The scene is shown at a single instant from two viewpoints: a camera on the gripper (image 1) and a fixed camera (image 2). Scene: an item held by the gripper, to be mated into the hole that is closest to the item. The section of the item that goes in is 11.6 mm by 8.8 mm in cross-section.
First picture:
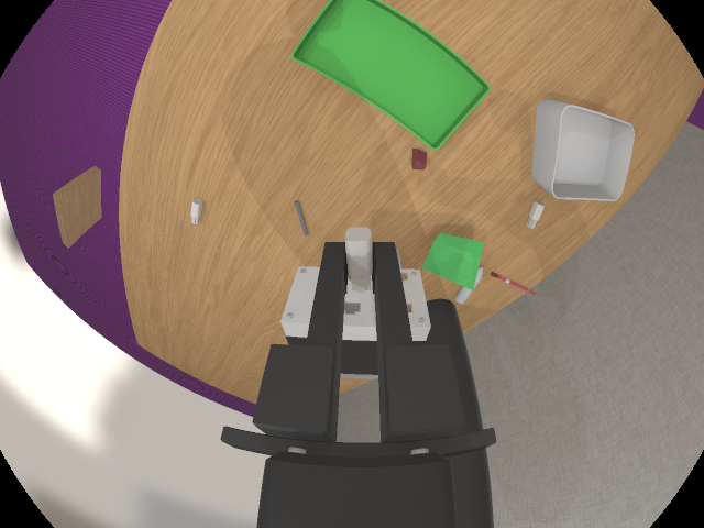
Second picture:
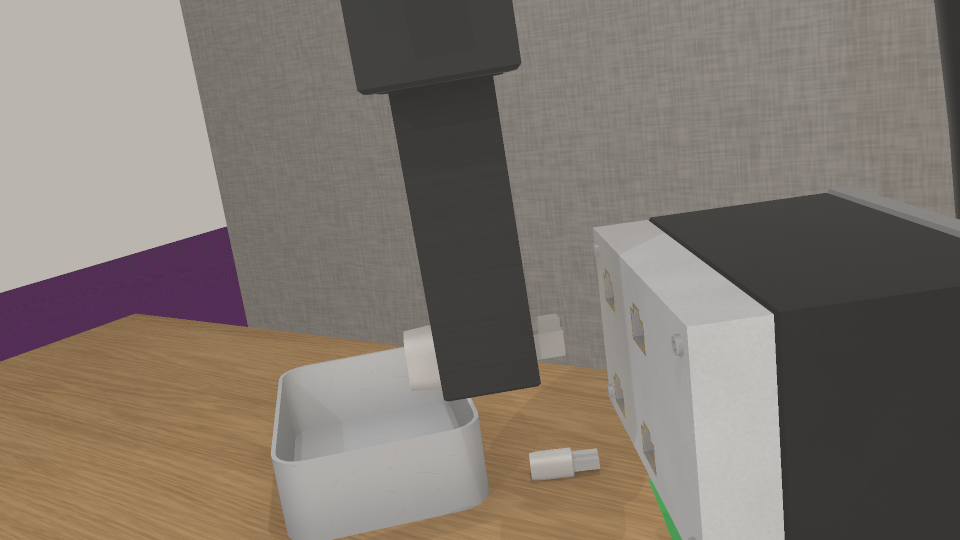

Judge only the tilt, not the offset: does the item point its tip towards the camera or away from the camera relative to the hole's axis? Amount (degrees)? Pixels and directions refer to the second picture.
Away, 2°
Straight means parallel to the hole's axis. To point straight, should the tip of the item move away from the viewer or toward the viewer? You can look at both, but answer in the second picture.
toward
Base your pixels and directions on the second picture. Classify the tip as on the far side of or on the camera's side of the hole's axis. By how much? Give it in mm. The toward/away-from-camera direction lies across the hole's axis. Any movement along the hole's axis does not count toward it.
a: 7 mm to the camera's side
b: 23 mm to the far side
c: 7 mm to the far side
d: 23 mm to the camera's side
c
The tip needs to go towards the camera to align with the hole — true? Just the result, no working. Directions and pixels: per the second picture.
Yes
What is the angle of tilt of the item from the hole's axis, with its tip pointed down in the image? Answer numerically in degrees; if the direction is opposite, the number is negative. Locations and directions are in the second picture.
-1
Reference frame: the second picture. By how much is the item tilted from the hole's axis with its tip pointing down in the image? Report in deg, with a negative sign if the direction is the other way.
-1
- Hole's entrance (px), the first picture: (350, 307)
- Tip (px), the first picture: (361, 287)
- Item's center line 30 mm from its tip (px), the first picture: (359, 248)
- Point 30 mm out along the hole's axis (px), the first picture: (349, 274)
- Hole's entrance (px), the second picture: (637, 330)
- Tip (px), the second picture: (560, 336)
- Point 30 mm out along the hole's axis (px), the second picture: (517, 347)
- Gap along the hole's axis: 18 mm
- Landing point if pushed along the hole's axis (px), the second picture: (631, 326)
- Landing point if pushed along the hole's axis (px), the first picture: (361, 306)
